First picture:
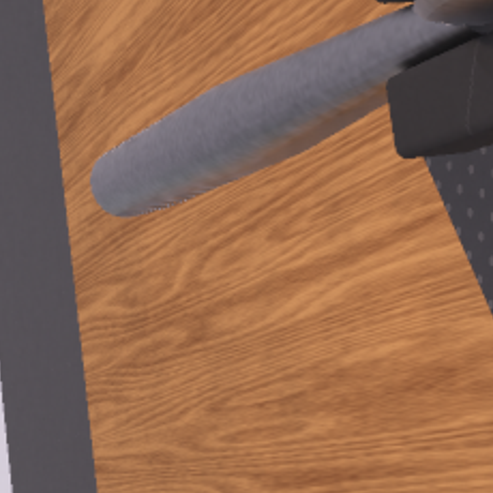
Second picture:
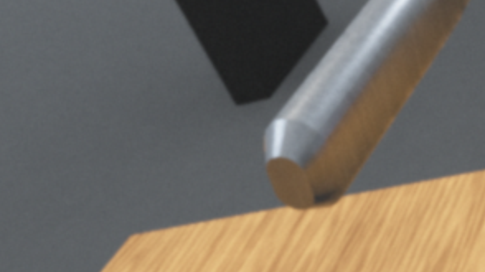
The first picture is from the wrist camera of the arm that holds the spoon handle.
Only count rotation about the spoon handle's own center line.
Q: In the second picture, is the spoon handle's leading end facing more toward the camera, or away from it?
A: toward

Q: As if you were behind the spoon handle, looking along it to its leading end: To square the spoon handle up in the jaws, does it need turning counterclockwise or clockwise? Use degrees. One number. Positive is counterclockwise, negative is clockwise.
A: -8

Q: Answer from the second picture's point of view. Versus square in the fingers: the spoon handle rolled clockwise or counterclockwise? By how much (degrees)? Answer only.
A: 8 deg clockwise
